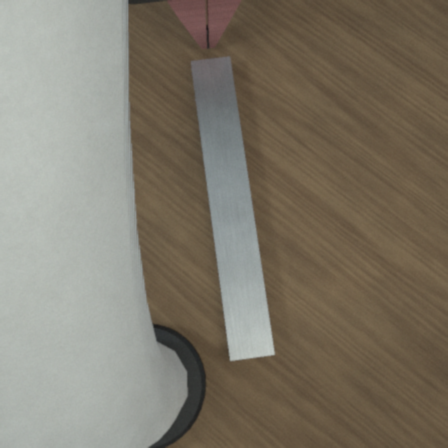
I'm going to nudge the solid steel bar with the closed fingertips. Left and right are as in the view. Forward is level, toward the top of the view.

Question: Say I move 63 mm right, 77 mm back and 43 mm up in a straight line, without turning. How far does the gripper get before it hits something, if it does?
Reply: About 22 mm
